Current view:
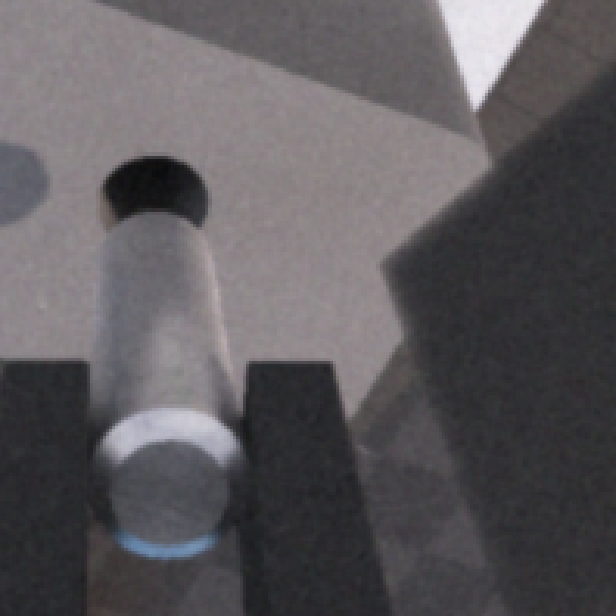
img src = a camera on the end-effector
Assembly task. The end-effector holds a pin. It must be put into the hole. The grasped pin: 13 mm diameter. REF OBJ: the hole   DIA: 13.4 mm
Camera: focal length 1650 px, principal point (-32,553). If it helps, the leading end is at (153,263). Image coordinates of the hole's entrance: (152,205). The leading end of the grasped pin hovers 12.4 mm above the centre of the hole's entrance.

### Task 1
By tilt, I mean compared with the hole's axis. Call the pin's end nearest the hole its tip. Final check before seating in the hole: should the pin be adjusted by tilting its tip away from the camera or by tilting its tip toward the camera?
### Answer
It should be adjusted by tilting its tip 17° toward the camera.
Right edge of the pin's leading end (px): (194,261)
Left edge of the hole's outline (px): (96,208)
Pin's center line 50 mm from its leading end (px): (164,423)
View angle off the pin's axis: 16°
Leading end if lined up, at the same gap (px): (154,263)
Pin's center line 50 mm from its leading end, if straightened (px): (162,567)
